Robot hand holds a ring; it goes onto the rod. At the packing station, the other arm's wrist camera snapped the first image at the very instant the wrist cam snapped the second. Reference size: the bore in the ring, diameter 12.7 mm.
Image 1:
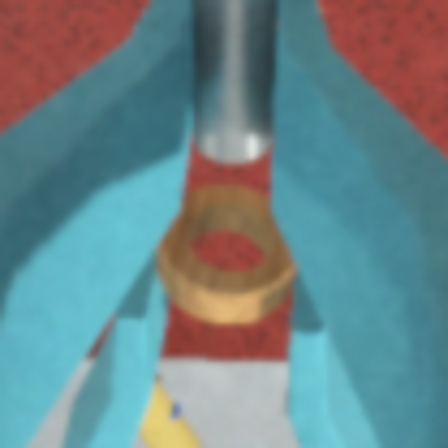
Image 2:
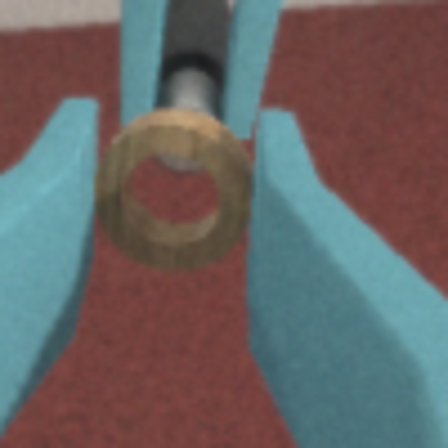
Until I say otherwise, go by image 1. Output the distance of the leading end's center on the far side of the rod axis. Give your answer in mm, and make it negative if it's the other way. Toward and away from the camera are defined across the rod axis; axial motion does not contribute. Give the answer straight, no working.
0.7
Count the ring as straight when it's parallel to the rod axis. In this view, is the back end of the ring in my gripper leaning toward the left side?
Yes
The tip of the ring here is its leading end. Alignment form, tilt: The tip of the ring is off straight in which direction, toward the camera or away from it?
The tip is off straight by 8° toward the camera.
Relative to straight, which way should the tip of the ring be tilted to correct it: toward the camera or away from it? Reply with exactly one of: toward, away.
away
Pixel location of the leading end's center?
[230, 236]
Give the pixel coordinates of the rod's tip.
[233, 145]
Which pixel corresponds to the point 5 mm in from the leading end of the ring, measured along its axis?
[226, 259]
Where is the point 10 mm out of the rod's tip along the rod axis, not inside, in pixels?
[232, 203]
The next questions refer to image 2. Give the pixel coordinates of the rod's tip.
[184, 143]
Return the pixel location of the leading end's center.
[178, 180]
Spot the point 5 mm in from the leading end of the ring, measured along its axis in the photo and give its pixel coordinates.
[172, 196]
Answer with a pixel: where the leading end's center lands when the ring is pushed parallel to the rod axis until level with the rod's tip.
[182, 147]
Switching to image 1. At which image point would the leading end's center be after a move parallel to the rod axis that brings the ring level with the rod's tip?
[231, 142]
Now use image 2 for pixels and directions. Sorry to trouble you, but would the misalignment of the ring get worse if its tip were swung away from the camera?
No
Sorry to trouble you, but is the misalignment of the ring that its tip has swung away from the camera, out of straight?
No
